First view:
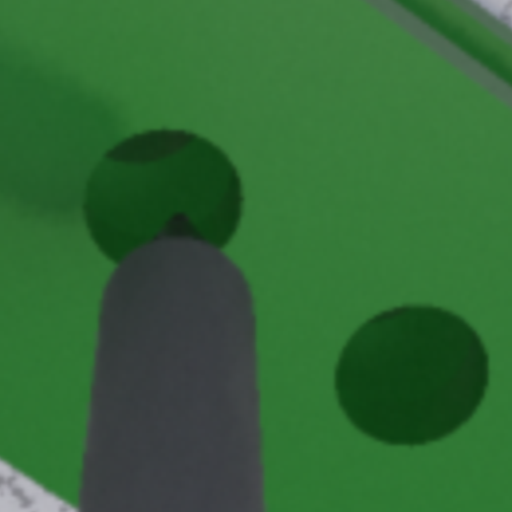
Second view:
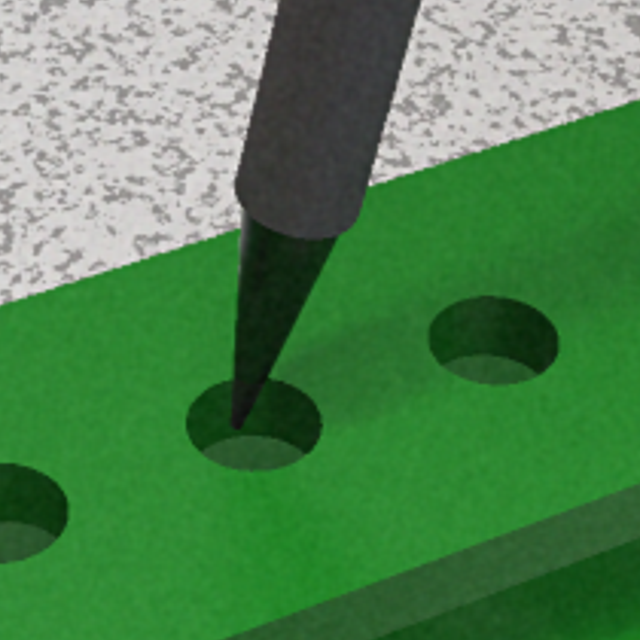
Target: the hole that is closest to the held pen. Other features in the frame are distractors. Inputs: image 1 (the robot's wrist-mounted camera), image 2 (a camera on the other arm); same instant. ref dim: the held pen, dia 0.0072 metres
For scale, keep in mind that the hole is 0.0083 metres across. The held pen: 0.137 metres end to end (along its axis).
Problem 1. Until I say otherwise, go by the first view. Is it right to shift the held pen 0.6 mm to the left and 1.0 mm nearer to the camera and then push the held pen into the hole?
No. Swing the held pen's rear end 3.9° to the right and 10.2° further from the camera, pivoting on its leading end. Then make that move, and slide it straight in.

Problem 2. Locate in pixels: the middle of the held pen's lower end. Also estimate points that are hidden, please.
[180, 218]

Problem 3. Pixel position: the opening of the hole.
[163, 203]

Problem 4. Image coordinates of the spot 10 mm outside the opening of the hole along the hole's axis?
[182, 285]

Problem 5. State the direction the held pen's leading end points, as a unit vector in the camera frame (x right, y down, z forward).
[0.00, -0.16, 0.99]

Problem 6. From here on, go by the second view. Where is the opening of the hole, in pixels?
[254, 423]

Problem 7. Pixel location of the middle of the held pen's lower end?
[236, 425]

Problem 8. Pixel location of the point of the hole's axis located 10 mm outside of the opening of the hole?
[256, 296]

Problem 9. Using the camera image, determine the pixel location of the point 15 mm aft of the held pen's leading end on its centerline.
[288, 228]

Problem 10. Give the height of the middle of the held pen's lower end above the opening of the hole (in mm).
0.2

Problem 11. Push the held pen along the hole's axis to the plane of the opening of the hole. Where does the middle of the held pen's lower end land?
[236, 428]

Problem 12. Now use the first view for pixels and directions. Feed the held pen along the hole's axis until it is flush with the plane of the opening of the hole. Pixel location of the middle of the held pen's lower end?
[179, 216]

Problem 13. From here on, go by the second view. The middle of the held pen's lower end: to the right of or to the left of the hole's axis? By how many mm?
1.1 mm left

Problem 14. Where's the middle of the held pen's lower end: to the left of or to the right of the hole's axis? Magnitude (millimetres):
1.1 mm left
